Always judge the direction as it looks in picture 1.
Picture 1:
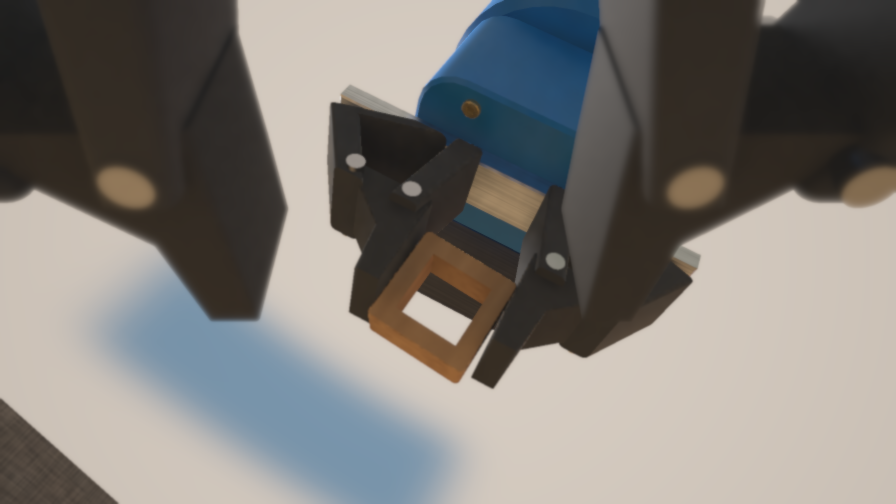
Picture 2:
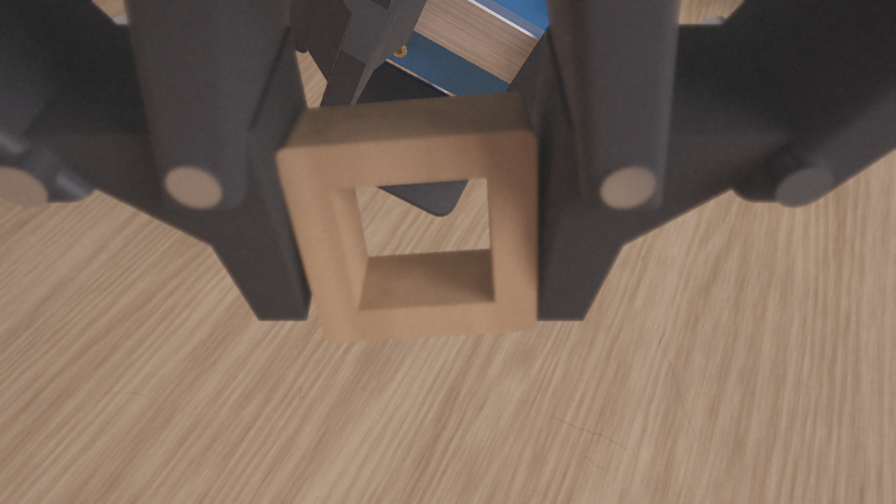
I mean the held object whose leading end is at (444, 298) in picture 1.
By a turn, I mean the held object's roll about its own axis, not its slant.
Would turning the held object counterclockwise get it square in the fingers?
yes
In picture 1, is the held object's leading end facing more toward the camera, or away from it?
toward
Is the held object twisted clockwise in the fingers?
yes
